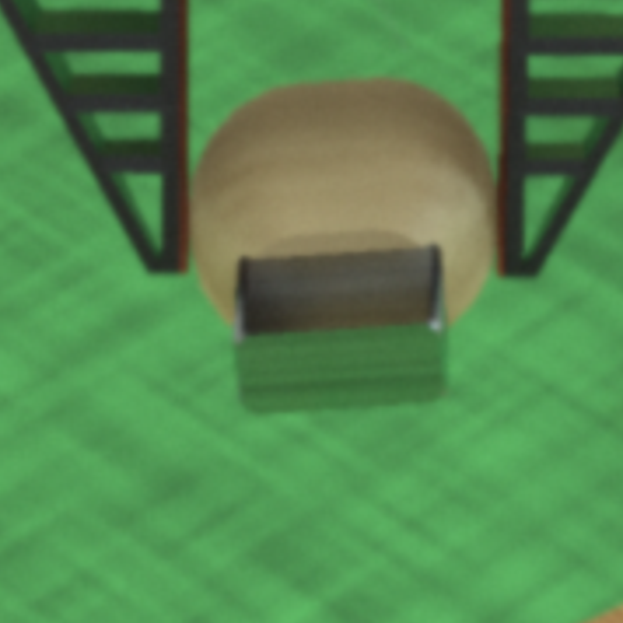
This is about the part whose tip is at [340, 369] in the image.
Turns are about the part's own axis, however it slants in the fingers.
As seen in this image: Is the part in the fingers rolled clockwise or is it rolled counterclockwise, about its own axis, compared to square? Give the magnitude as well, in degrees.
5° counterclockwise
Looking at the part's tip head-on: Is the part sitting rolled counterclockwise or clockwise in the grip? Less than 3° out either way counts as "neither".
Counterclockwise
